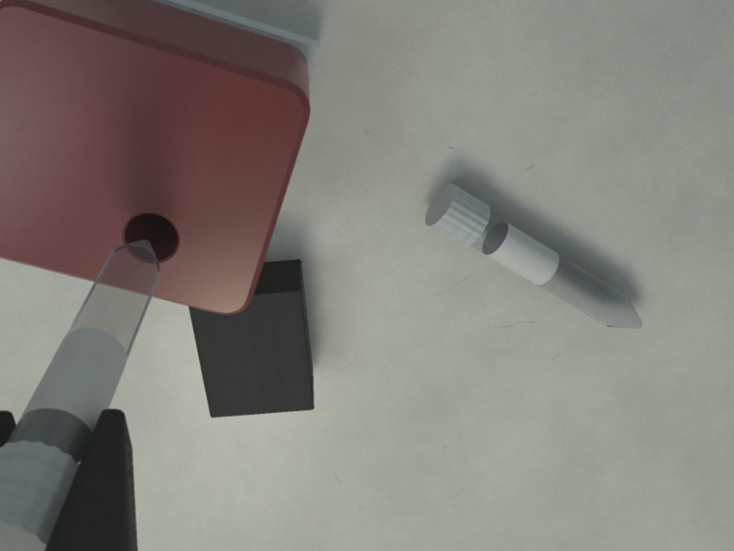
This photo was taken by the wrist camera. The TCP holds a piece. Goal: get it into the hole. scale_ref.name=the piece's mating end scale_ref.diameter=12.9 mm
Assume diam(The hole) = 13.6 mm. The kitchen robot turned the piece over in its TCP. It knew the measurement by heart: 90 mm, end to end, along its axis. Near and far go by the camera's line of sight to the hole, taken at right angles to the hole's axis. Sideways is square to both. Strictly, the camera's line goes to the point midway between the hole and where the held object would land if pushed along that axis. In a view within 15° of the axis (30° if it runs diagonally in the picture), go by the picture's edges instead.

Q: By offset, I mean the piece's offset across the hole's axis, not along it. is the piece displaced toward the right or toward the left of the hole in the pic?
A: toward the left

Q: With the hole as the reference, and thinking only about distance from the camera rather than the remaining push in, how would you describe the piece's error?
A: Further from the camera than the target

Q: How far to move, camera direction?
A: 0.7 mm toward the camera.

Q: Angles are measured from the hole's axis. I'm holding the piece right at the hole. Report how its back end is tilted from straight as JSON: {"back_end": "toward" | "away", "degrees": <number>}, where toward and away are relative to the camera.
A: {"back_end": "away", "degrees": 3}

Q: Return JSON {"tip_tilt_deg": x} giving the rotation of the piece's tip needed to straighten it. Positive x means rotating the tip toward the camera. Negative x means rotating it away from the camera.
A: {"tip_tilt_deg": -3}
